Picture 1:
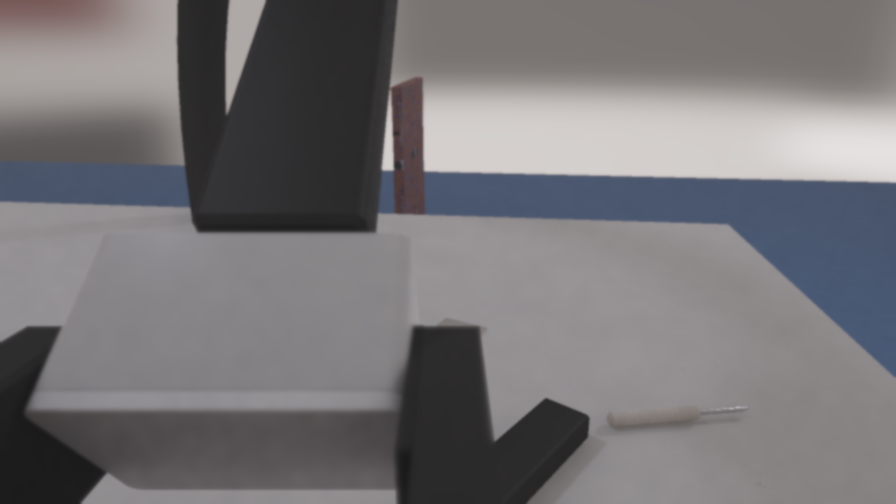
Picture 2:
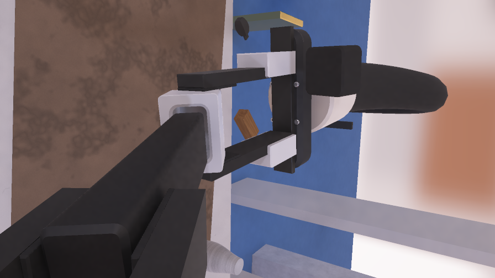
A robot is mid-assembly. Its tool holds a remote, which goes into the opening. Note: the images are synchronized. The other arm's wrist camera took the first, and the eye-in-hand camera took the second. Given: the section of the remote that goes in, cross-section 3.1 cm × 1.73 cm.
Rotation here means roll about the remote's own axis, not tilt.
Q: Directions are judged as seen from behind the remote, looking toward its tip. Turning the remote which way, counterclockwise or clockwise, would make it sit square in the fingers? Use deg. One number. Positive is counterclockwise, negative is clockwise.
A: -3

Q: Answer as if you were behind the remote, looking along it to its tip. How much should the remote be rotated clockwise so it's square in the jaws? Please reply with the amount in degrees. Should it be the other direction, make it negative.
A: 3

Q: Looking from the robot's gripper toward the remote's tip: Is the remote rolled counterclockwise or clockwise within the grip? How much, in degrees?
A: counterclockwise, 3 degrees

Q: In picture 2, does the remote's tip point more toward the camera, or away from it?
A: away
